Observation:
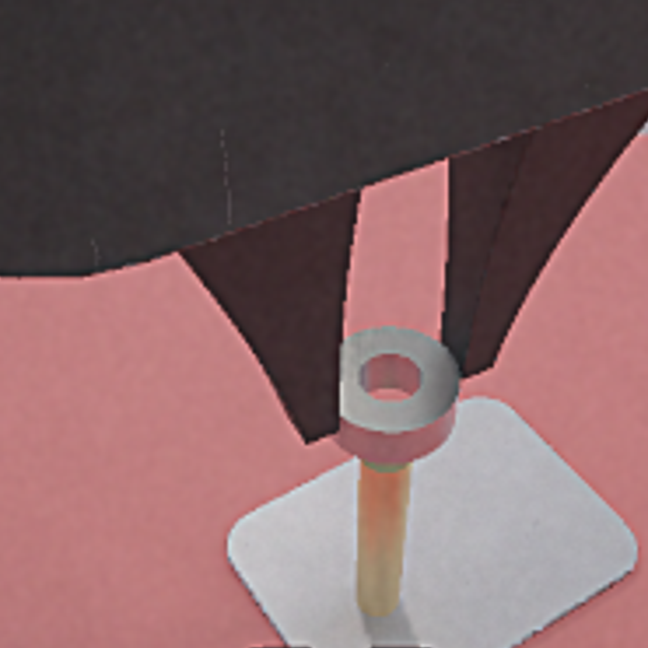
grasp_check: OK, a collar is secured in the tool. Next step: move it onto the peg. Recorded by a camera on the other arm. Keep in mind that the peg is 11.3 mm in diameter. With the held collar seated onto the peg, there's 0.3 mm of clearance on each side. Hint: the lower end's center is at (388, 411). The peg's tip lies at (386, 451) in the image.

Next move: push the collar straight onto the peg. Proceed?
Yes. It's lined up and straight, so slide it straight on.
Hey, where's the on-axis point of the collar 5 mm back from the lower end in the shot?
(389, 394)
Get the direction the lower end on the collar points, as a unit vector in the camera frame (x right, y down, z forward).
[0.00, 0.56, 0.83]
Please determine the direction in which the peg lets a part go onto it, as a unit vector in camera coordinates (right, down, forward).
[0.00, 0.56, 0.83]
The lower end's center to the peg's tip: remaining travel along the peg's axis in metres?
0.0122 m
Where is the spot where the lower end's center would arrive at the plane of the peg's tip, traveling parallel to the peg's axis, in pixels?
(386, 450)
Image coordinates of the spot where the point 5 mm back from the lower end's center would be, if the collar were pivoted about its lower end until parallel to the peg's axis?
(389, 394)
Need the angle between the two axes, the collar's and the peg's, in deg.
0
